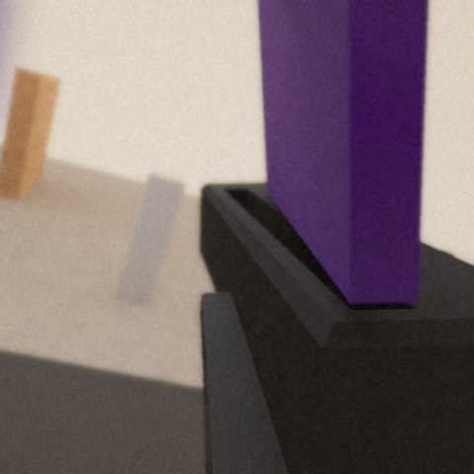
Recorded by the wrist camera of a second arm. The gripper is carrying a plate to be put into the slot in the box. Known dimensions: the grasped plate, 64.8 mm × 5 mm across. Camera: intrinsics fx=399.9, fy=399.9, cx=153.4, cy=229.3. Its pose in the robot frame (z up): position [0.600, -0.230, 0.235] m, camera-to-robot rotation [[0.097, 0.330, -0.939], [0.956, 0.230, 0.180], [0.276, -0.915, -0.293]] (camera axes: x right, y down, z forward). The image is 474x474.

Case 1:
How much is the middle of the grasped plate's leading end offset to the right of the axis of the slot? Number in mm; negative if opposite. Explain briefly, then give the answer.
Leading end at [304, 219], slot at [276, 221]
Gap along the axis ≈ 2.4 mm
Pushed straight in, it lands at [302, 234]
Its miss has a component of 27.0 px to the right
Scale that way ≈ 6.32 px/mm
Offset = 27.0 / 6.32 = 4.3 mm
Answer: 4.3

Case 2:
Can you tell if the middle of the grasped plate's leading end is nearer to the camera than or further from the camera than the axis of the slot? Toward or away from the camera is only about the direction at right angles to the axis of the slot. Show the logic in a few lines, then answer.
Leading end at [304, 219], slot at [276, 221]
Gap along the axis ≈ 2.4 mm
Pushed straight in, it lands at [302, 234]
Its miss has a component of 10.5 px nearer to the camera
Scale that way ≈ 1.56 px/mm
Offset = 10.5 / 1.56 = 6.7 mm
Answer: nearer

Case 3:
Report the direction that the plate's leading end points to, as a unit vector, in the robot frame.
[0.13, 0.37, -0.92]

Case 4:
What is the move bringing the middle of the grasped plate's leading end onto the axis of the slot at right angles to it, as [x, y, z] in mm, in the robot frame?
[-7.9, -0.9, -0.8]

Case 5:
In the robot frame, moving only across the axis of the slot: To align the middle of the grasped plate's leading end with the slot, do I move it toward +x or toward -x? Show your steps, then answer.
Move to the right ≈ -4.3 mm, along [0.42, 0.86, 0.29]
Move further from the camera ≈ 6.7 mm, along [-0.91, 0.41, 0.07]
x: -4.3 × 0.42 + 6.7 × -0.91 = -7.9 mm
Answer: -x

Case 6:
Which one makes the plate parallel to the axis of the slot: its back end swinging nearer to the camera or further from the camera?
nearer

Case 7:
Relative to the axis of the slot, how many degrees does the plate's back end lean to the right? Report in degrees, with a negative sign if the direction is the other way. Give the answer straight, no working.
-6

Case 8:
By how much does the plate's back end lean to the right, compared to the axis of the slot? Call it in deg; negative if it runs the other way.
-6

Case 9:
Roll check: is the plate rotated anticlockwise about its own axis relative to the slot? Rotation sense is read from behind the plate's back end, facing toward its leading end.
no
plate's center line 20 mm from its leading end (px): [300, 84]
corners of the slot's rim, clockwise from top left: [223, 189], [247, 188], [415, 307], [353, 309]
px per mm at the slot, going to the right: 5.9
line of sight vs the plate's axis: 78°
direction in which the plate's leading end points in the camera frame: [0.11, 0.97, 0.22]
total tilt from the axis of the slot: 6°
